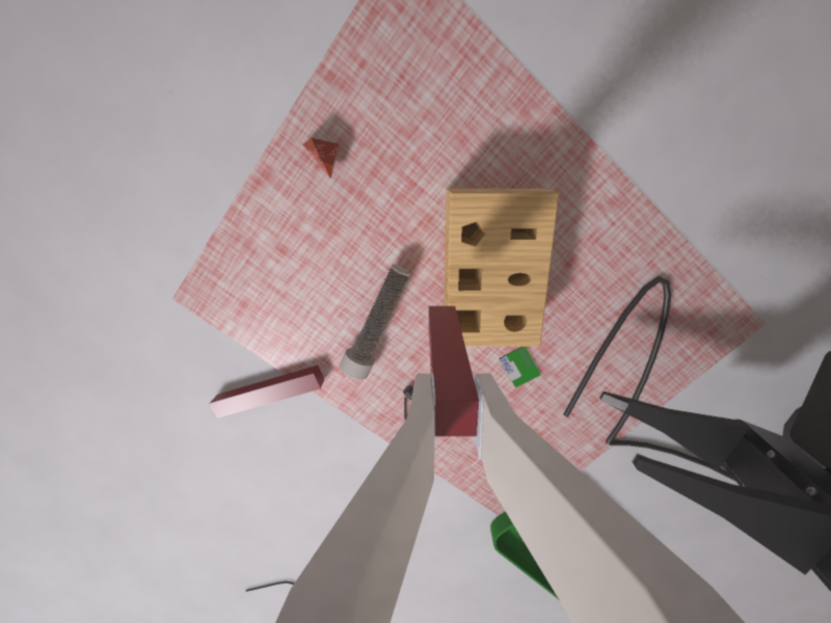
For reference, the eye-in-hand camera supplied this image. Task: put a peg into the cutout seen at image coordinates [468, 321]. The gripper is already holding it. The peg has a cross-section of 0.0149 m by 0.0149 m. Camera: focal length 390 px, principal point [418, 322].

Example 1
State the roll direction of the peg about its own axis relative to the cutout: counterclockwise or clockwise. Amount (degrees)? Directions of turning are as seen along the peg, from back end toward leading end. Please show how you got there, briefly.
Across its leading end, its midline runs from [428, 318] to [454, 318]
Matched to the cutout, that would run from [428, 318] to [454, 318]
So it's rolled about 0°
=> 0 degrees
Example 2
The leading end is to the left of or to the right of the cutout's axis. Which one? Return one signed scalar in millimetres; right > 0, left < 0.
-15.5
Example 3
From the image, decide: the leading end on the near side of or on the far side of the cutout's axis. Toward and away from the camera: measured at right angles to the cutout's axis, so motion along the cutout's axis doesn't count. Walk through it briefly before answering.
Leading end at [441, 318], cutout at [468, 321]
Gap along the axis ≈ 40.6 mm
Pushed straight in, it lands at [438, 296]
Its miss has a component of 31.7 px to the near side
Scale that way ≈ 1.39 px/mm
Offset = 31.7 / 1.39 = 22.8 mm
=> near side
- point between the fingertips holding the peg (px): [453, 402]
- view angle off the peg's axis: 21 degrees
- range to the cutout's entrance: 26.8 cm
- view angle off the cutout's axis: 23 degrees
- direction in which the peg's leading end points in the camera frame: [0.00, -0.37, 0.93]
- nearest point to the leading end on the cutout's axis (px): [476, 347]
